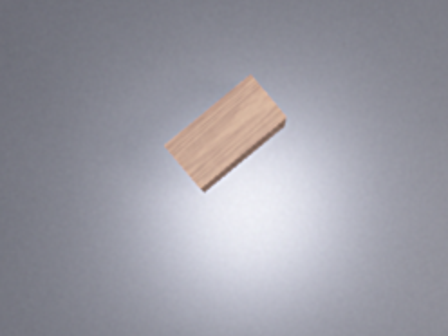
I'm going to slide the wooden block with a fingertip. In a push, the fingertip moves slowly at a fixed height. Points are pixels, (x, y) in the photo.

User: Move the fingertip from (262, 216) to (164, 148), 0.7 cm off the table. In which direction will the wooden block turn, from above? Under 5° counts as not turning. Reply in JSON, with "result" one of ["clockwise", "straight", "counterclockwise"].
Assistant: {"result": "clockwise"}
